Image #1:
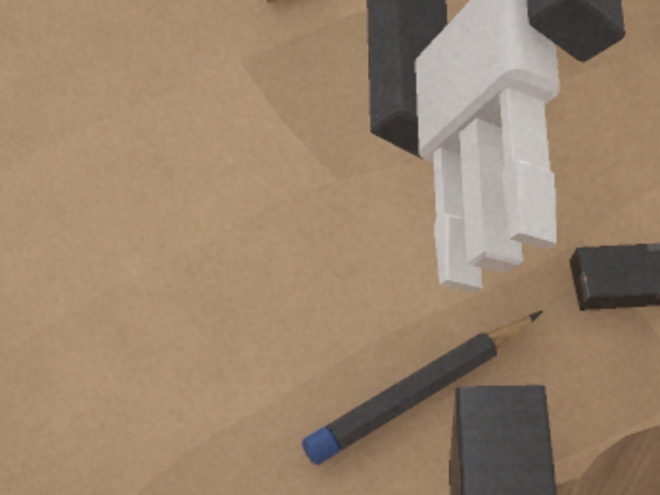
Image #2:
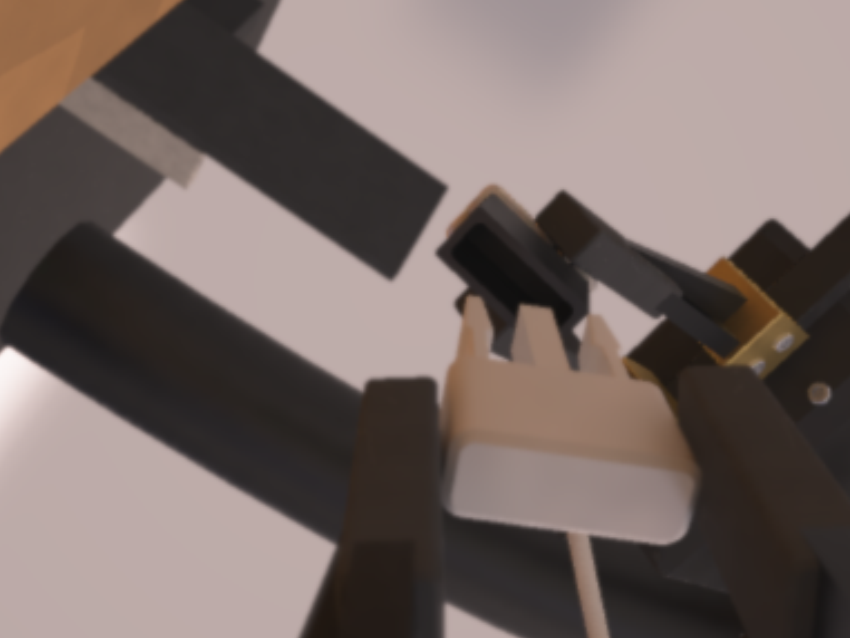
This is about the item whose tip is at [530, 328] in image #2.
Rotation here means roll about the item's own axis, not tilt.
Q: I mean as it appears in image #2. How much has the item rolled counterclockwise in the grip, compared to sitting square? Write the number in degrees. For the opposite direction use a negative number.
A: -11

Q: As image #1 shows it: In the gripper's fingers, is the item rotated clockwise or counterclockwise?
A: counterclockwise

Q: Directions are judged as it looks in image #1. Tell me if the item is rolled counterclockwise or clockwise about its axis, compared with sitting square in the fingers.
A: counterclockwise

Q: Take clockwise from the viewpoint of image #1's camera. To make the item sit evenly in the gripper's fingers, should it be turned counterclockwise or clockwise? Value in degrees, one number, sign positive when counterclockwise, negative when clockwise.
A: -11

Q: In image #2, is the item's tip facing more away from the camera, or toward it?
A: away
